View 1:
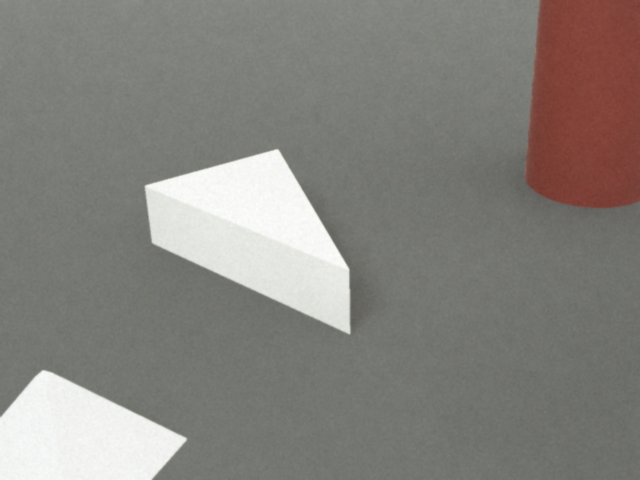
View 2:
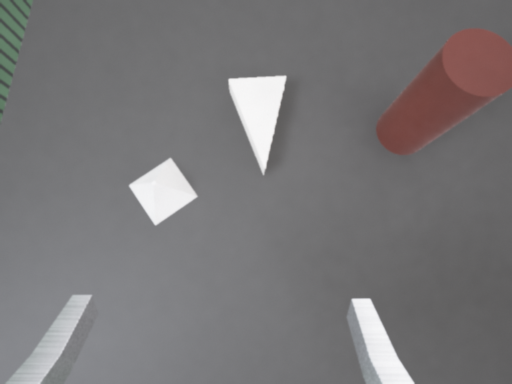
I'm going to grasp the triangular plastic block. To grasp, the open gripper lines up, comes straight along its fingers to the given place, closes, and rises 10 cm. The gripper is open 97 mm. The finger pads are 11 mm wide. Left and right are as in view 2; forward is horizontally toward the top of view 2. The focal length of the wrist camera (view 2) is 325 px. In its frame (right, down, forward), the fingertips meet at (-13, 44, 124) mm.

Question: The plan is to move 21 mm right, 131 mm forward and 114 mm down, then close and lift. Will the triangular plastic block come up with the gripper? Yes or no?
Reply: Yes

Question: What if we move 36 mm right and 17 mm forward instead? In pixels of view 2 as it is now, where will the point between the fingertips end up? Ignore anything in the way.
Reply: (313, 261)

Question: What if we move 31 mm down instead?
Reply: (228, 298)

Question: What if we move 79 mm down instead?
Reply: (233, 290)

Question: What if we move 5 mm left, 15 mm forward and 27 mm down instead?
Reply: (218, 266)
